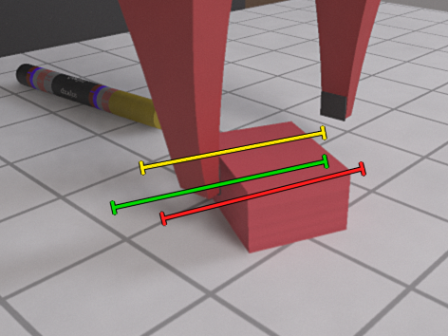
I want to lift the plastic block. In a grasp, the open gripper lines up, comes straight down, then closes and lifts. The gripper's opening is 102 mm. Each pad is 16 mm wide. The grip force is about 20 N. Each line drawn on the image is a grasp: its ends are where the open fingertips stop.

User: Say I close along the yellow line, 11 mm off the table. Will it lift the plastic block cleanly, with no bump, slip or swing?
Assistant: No.
